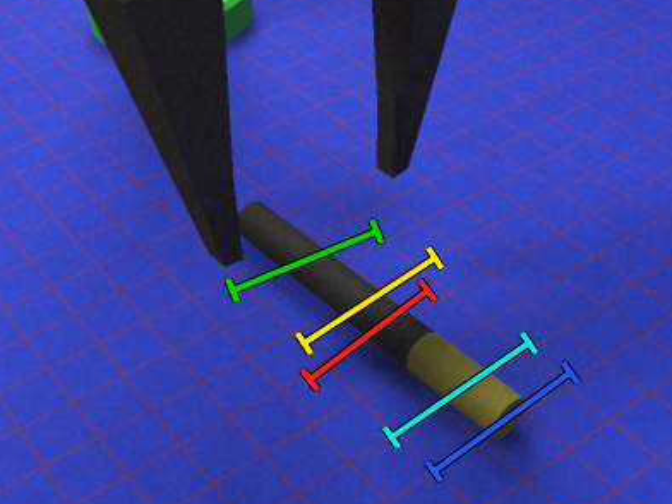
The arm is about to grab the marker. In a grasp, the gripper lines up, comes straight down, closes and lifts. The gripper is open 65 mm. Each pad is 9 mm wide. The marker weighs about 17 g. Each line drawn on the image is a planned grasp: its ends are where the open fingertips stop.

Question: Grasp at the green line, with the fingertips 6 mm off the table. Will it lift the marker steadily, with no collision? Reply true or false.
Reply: true
